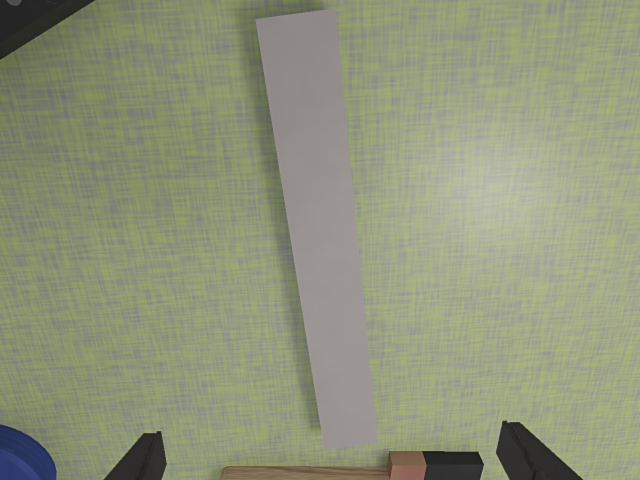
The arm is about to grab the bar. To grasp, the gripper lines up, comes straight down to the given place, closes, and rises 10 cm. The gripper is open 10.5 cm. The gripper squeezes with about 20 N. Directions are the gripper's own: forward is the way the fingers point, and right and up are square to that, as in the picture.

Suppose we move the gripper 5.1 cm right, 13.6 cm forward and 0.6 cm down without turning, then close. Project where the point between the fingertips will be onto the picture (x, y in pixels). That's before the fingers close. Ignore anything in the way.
(399, 267)

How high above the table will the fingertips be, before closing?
0.9 cm

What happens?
A finger hits the bar on the way in.

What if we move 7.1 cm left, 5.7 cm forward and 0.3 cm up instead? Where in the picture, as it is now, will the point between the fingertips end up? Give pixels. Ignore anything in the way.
(158, 333)

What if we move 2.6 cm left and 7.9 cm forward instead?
(268, 310)
